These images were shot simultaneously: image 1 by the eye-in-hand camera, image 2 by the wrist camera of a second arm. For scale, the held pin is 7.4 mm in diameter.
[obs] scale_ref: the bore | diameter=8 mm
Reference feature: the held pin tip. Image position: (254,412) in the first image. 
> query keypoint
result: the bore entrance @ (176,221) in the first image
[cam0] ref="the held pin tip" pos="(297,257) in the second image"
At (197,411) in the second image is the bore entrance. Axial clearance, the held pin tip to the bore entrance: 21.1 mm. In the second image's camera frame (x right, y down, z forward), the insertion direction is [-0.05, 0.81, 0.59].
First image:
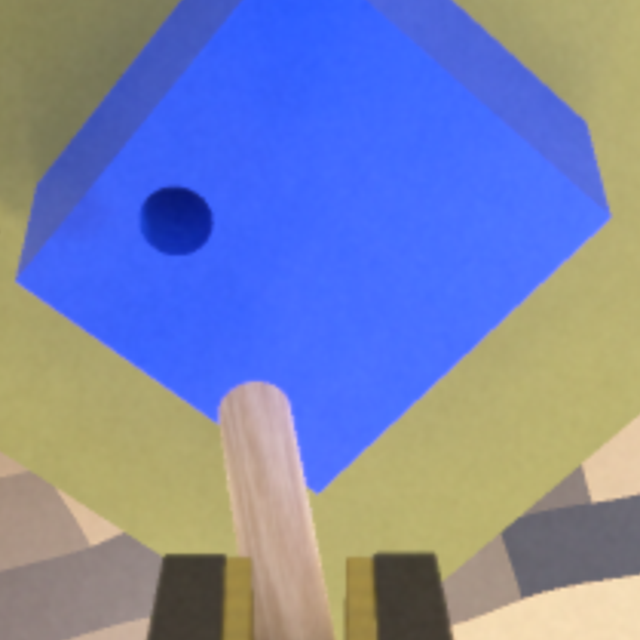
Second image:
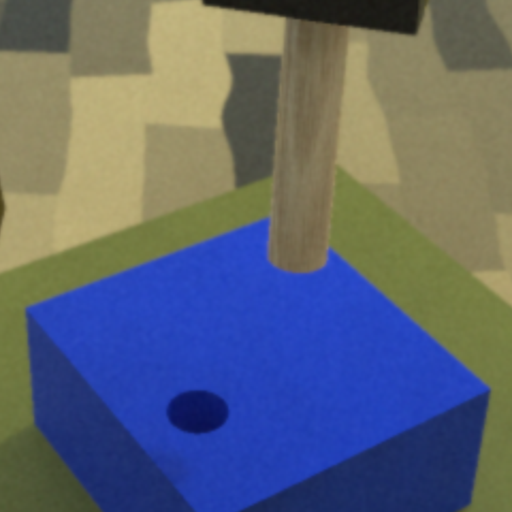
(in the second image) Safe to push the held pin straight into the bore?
No. Swing the held pin's rear end 6° toward the camera, pivoting on its leading end. Move the held pin 12 mm left and 6 mm toward the camera. Then slide it straight in.
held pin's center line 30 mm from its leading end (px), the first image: (286,601)
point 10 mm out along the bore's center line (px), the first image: (171,269)
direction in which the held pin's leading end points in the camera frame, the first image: [-0.09, -0.71, 0.70]
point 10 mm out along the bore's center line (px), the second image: (198,352)
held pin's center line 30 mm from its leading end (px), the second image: (316,30)
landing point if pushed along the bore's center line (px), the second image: (288,383)
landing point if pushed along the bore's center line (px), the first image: (257,303)
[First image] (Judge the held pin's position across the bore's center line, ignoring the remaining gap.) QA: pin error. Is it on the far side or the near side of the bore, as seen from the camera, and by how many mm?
Far side, 9 mm
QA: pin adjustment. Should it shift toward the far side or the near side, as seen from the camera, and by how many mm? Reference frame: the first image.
Near side, 9 mm
